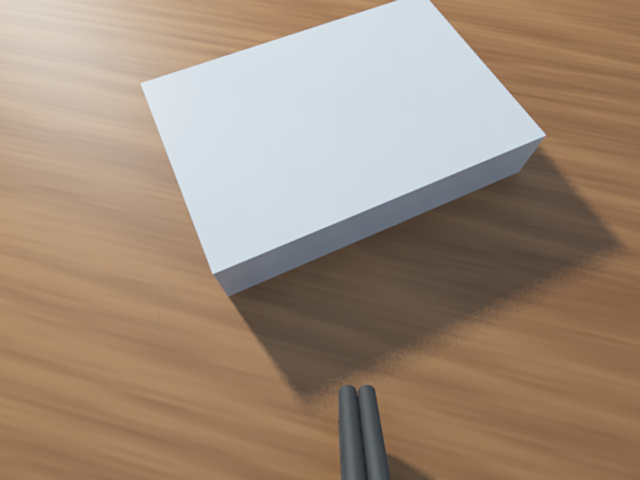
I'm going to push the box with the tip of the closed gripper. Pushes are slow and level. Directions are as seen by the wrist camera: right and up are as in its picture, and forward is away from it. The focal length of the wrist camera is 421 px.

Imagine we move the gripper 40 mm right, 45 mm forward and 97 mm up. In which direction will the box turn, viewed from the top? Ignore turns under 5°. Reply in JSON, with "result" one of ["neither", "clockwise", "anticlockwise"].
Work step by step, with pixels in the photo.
The push goes from (356, 407) to (448, 116).
In the photo, it goes mostly up.
The center of mass is at (335, 128).
The push's line passes right of the center of mass.
Pushing up, right of the center of mass, turns it counterclockwise.
Answer: {"result": "anticlockwise"}
